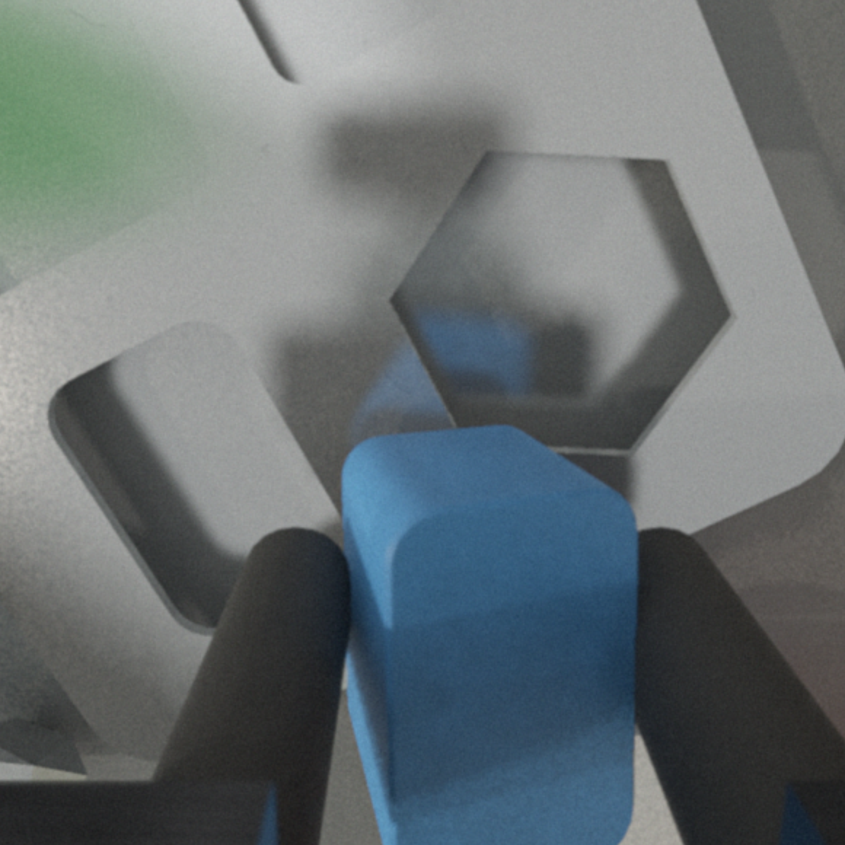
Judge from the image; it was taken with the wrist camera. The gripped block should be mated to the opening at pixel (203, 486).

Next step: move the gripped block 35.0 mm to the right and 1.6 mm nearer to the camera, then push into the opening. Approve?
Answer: No. That move goes the wrong way. Tilt the gripped block's back end 13 deg to the left and 11 deg further from the camera, pivoting on its leading end. Twist it 27 deg anticlockwise, as seen from its back end. Shift the gripped block 35.0 mm to the left and 1.6 mm nearer to the camera. Then push it straight in.
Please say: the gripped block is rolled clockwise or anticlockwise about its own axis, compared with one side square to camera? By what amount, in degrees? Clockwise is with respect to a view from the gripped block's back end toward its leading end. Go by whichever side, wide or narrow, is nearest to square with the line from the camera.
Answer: 30 deg clockwise
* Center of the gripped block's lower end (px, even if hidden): (442, 576)
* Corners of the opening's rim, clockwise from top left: (28, 401), (215, 304), (369, 567), (193, 649)
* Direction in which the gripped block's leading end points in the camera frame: [-0.26, -0.08, 0.96]
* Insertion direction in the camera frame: [0.00, -0.21, 0.98]
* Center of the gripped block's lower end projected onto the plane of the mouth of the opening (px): (440, 553)
